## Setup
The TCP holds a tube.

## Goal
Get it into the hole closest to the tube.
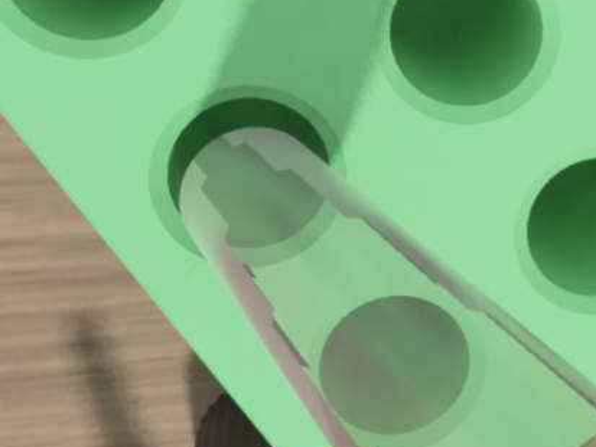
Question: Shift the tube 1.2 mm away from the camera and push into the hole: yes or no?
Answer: No. That move goes the wrong way. Swing the tube's rear end 13° left and 4° away from the camera, pivoting on its tip. Move the tube 1.2 mm toward the camera. Then slide it straight in.
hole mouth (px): (249, 177)
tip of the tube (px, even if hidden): (250, 193)
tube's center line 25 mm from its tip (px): (309, 257)
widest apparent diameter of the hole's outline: 165 px
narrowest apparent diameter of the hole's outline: 151 px
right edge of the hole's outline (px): (330, 185)
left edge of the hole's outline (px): (166, 170)
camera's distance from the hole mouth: 15.2 cm
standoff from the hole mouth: 1.6 mm
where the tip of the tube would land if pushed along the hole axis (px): (251, 189)
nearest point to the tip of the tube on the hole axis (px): (248, 182)
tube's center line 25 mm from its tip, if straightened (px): (241, 274)
